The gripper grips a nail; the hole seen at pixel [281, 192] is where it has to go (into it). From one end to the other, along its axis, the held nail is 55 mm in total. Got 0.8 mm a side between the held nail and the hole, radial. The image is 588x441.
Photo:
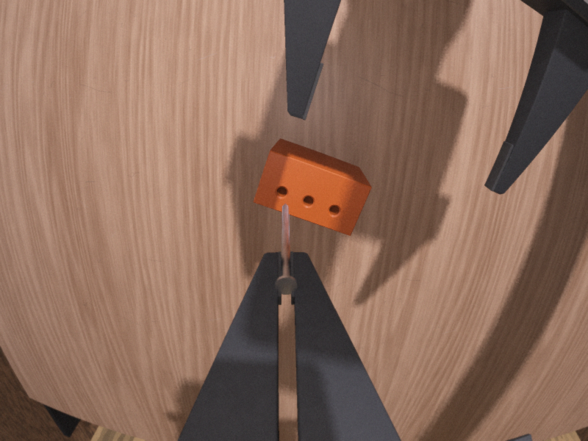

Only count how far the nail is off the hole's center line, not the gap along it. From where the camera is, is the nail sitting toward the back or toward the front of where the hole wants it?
back
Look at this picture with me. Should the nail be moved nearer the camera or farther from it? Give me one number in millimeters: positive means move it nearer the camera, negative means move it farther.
+3.7 mm
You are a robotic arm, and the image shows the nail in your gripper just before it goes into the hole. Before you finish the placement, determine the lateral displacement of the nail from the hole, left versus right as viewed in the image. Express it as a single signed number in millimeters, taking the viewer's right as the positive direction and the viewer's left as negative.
+2.8 mm
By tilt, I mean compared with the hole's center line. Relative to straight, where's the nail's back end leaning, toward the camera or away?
It's leaning away from the camera.
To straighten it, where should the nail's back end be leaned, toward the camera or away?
It should be leaned toward the camera.
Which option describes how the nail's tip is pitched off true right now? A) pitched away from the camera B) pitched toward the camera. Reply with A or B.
B
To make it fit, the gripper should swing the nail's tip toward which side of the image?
Right
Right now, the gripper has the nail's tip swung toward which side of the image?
Left
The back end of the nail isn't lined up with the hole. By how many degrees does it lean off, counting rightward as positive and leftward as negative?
+7°
